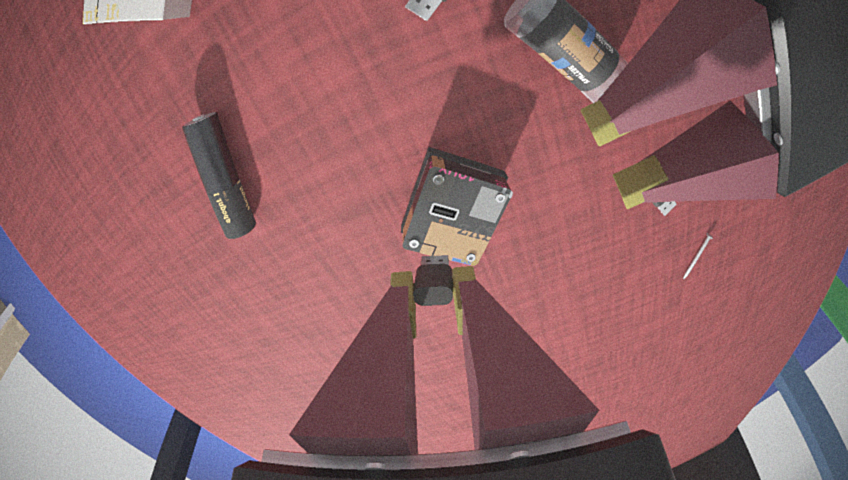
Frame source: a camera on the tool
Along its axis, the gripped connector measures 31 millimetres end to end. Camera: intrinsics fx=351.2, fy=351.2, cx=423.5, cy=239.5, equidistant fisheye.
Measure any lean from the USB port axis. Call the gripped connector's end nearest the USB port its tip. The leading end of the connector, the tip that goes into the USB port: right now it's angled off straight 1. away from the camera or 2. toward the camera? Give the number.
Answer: 1
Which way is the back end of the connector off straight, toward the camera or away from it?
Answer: Toward the camera, by 14°.
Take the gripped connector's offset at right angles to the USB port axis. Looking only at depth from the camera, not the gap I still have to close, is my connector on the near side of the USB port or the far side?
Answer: It's on the far side.
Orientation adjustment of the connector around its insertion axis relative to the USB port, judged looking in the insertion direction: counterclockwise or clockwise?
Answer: clockwise
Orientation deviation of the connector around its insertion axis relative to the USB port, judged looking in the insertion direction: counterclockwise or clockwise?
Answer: counterclockwise
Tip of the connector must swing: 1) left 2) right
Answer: 1
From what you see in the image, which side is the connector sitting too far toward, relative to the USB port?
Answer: The left
